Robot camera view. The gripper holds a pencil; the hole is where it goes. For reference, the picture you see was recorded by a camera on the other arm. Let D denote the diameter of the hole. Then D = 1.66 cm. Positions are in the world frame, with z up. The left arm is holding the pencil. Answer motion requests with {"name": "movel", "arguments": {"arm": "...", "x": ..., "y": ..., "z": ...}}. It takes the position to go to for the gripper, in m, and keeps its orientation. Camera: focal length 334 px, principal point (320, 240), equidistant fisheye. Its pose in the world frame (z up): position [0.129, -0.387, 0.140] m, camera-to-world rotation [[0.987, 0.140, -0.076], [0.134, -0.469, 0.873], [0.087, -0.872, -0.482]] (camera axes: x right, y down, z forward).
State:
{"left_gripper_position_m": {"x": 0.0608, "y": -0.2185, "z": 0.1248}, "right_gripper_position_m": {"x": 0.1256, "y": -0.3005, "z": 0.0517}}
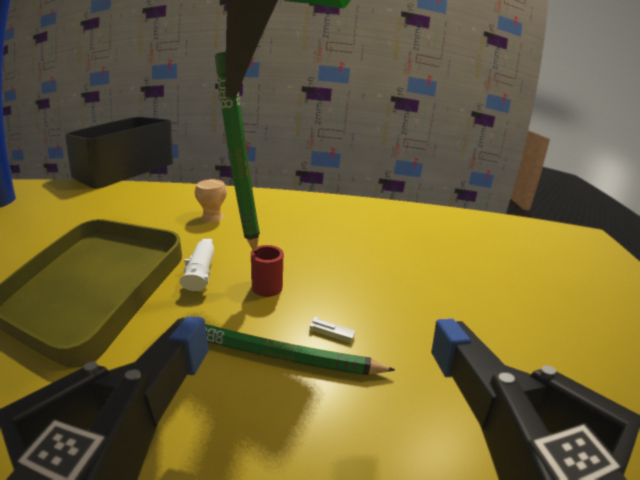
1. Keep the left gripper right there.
{"name": "movel", "arguments": {"arm": "left", "x": 0.0608, "y": -0.2185, "z": 0.1248}}

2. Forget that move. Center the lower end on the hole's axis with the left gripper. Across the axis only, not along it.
{"name": "movel", "arguments": {"arm": "left", "x": 0.0674, "y": -0.2149, "z": 0.1248}}
